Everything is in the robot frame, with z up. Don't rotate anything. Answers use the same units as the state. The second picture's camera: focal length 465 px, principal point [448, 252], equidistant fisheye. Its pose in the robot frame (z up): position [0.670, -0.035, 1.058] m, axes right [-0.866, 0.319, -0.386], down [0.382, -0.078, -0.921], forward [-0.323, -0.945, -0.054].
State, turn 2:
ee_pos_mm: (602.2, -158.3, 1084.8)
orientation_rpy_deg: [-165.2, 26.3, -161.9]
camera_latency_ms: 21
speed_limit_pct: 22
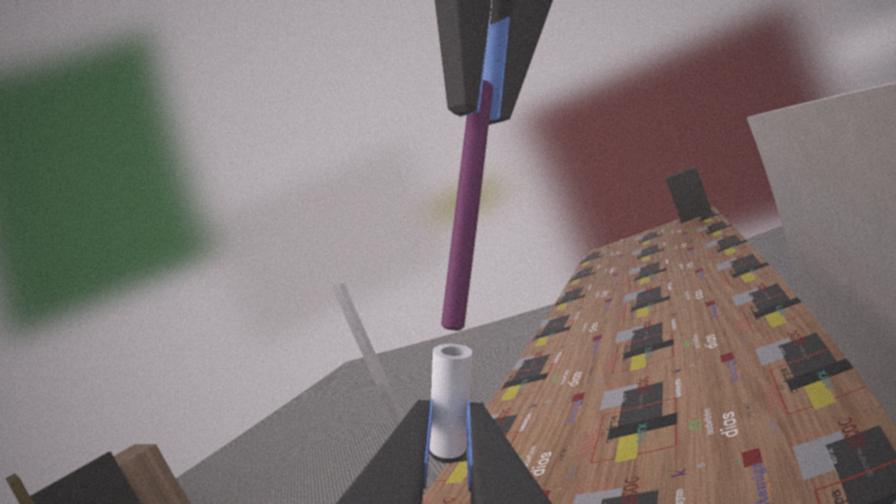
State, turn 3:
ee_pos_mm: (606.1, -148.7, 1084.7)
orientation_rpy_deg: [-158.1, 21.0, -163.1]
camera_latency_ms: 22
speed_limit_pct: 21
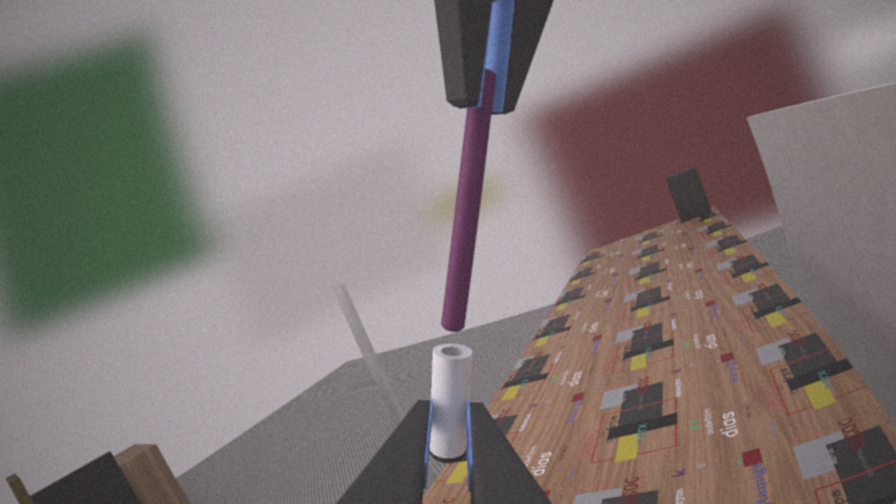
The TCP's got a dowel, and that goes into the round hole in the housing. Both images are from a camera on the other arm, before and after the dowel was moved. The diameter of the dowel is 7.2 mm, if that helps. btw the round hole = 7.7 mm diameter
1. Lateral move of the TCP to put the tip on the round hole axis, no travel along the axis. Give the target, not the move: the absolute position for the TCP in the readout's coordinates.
(601.6, -157.6, 1085.6)
